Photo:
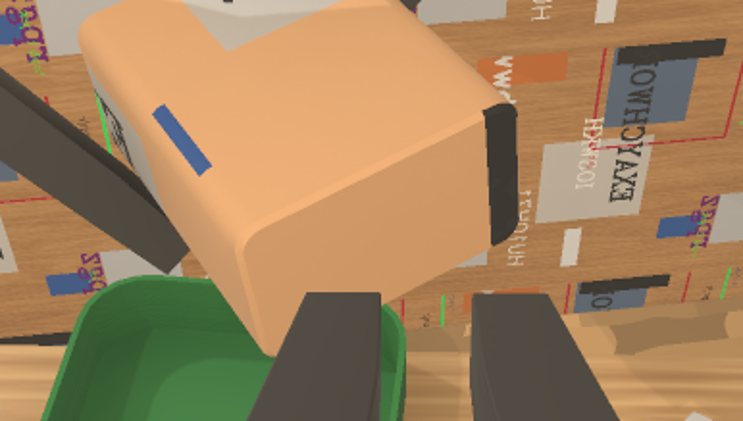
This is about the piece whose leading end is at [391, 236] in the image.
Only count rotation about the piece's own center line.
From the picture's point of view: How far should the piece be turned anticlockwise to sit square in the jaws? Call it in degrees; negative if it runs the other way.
+30.5
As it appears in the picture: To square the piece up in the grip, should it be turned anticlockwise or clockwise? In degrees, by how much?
30.5 degrees anticlockwise
